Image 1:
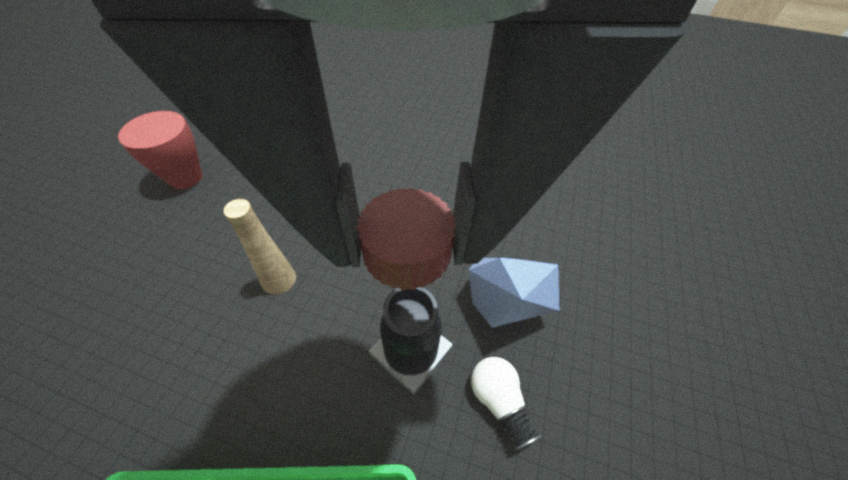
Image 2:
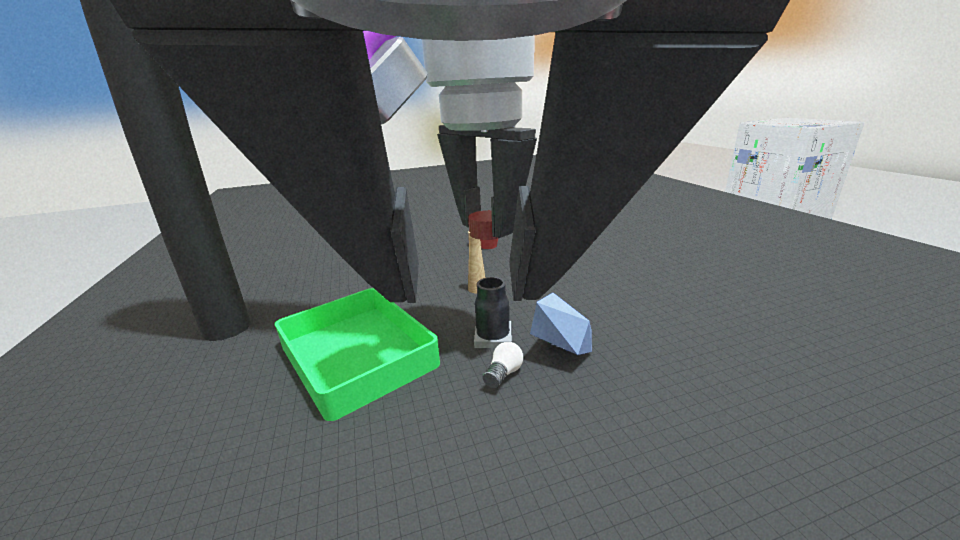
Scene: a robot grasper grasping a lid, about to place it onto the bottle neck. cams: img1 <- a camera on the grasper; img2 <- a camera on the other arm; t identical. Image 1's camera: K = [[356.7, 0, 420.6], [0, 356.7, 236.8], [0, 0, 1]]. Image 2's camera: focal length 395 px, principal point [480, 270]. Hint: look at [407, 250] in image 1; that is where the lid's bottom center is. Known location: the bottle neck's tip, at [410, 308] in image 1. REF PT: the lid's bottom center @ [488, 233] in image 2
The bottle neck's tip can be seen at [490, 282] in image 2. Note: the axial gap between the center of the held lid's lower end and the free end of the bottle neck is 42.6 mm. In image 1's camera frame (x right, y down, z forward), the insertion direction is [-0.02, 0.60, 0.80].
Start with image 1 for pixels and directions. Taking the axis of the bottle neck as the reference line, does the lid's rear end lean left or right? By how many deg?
0.0°
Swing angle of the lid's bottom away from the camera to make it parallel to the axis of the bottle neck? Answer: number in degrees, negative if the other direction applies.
0.0
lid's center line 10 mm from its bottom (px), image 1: [406, 232]
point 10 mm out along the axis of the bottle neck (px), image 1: [410, 297]
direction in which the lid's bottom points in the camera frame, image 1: [-0.02, 0.60, 0.80]
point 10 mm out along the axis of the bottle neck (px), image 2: [490, 271]
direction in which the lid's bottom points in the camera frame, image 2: [0.05, 0.90, 0.42]
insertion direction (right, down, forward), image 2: [0.05, 0.90, 0.42]
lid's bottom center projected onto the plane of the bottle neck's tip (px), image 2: [490, 282]
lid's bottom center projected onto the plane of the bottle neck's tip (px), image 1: [408, 307]
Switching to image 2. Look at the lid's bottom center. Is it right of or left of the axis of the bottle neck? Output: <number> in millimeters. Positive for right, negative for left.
0
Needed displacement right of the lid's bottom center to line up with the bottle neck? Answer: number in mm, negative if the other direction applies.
0
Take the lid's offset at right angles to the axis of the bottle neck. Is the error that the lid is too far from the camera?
Yes
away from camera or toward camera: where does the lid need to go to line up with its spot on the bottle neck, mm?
toward camera, 1 mm
